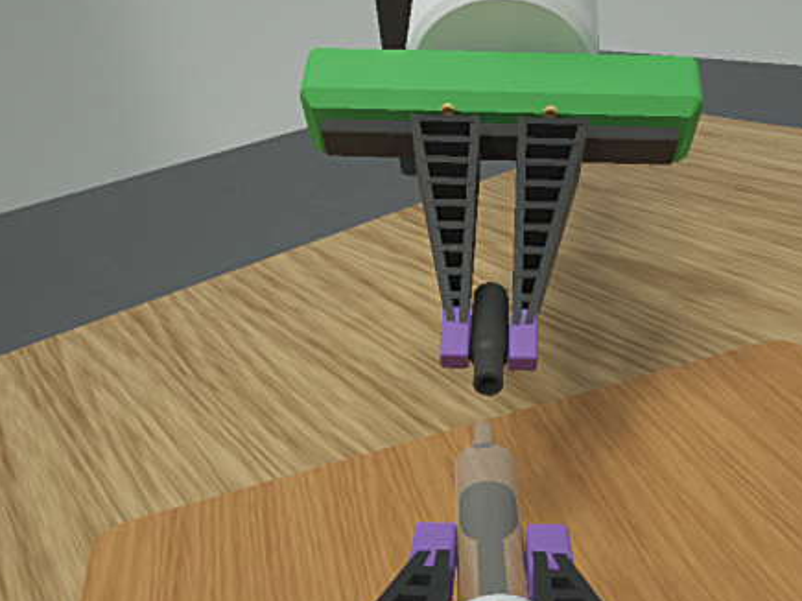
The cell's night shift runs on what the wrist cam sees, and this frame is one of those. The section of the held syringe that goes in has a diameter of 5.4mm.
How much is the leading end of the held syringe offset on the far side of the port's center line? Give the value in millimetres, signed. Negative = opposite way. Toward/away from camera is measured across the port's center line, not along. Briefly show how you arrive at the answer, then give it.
Tip at (482, 428), port at (488, 384)
Gap along the axis ≈ 27.6 mm
Pushed straight in, it lands at (485, 358)
Its miss has a component of 26.3 px to the near side
Scale that way ≈ 2.83 px/mm
Offset = 26.3 / 2.83 = 9.3 mm
Answer: -9.3
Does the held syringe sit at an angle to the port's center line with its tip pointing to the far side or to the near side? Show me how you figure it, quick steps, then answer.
If it were straight, the held syringe would be seen about 43° from end-on
It's seen about 41° from end-on
Its back end leans 43 - 41 = 2° to the near side, so its tip points to the far side
Answer: Far side
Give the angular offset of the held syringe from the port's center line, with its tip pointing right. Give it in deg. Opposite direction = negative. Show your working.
Tip at (482, 428)
30 mm back along its center line: (488, 521)
If it were straight, that would be at (479, 525)
The difference has a component of 9.3 px right
At about 4.74 px/mm, that's 9.3 / 4.74 = 2.0 mm
Its back end leans asin(2.0 / 30) = 4° that way, so its tip points left
Answer: -4
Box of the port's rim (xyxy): [478, 376, 498, 392]
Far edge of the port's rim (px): (487, 392)
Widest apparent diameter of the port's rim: 20 px
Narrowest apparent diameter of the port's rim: 15 px
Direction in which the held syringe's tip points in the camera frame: [-0.04, -0.59, 0.81]
